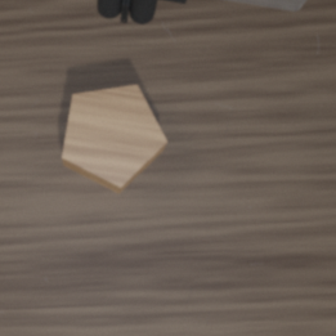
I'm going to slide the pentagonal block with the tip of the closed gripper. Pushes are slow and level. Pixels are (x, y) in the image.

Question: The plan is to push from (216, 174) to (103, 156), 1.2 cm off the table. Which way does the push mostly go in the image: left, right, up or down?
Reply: left

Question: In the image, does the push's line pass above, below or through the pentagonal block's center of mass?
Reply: Below it

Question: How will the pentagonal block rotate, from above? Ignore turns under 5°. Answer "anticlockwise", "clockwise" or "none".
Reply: clockwise
